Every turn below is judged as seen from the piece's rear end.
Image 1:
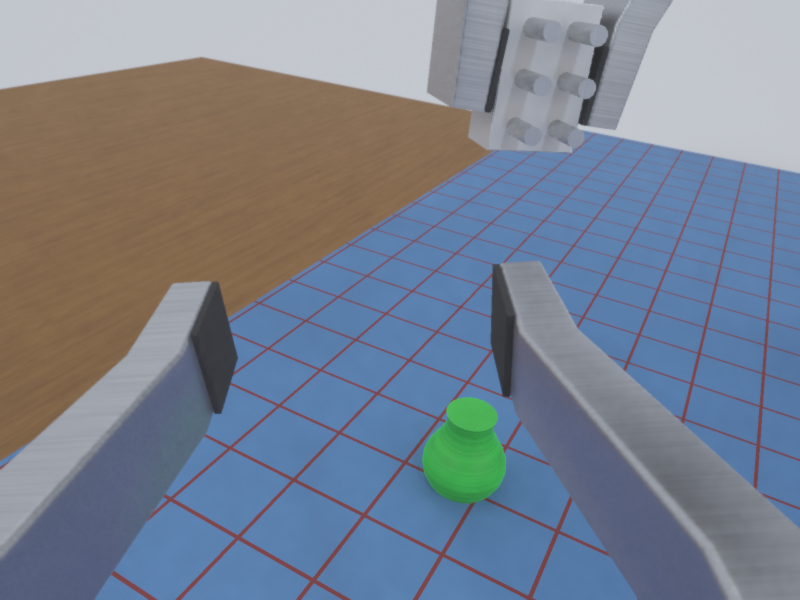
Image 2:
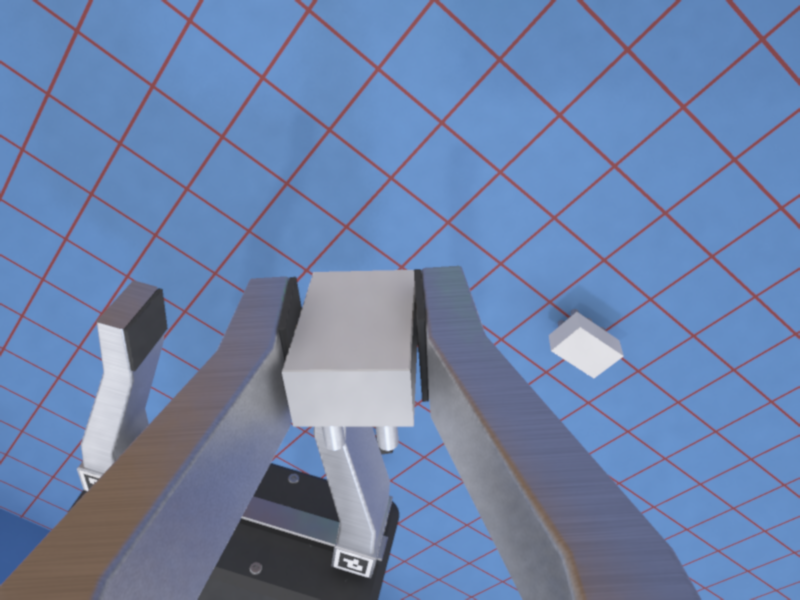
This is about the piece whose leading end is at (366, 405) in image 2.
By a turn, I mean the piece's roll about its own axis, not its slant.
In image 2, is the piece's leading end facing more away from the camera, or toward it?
away
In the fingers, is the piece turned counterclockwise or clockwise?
clockwise
